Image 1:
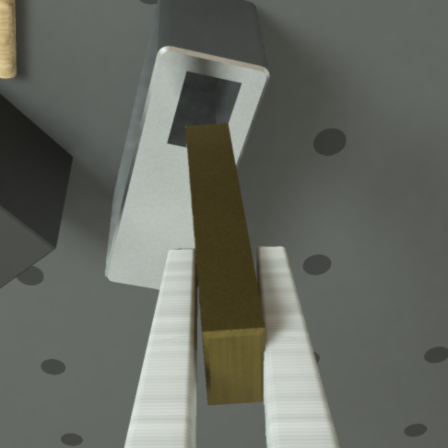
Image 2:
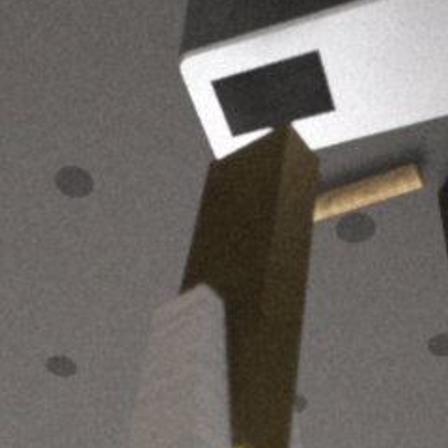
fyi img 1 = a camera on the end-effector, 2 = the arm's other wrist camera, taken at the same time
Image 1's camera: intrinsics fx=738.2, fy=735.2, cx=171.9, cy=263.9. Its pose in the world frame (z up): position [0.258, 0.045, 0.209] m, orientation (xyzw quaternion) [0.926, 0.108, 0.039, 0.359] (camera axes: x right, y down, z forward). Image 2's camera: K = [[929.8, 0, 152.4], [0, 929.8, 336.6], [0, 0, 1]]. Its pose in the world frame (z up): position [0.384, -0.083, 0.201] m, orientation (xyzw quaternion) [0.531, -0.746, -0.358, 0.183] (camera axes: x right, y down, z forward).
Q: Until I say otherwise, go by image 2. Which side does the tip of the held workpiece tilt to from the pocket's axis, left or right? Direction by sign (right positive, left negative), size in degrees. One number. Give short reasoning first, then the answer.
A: Tip at (264, 158)
30 mm back along its center line: (245, 271)
If it were straight, that would be at (259, 270)
The difference has a component of 14.3 px left
At about 6.28 px/mm, that's 14.3 / 6.28 = 2.3 mm
Its rear end leans asin(2.3 / 30) = 4° that way, so its tip points right
Answer: 4

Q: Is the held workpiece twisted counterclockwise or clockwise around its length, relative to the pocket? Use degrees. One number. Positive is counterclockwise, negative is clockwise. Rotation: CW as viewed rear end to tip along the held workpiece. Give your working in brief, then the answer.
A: Across its tip, its midline runs from (229, 176) to (301, 138)
Matched to the pocket, that would run from (223, 166) to (307, 149)
So it's rolled about 18° counterclockwise
Answer: 18

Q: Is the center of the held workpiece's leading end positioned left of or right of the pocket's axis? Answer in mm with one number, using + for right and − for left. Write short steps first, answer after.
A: Tip at (264, 158), pocket at (273, 95)
Gap along the axis ≈ 20.6 mm
Pushed straight in, it lands at (267, 95)
Its miss has a component of 5.9 px left
Scale that way ≈ 5.13 px/mm
Offset = 5.9 / 5.13 = 1.2 mm
Answer: -1.2
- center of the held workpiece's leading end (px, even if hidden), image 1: (208, 155)
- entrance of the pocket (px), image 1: (203, 114)
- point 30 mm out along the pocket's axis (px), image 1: (206, 182)
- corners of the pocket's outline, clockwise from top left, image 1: (186, 70), (241, 82), (218, 153), (166, 143)
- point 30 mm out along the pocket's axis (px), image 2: (269, 190)
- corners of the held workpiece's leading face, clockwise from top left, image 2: (215, 161), (288, 121), (314, 155), (242, 191)
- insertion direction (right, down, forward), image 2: [0.11, -0.73, 0.68]
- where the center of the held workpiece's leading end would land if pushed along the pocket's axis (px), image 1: (205, 111)
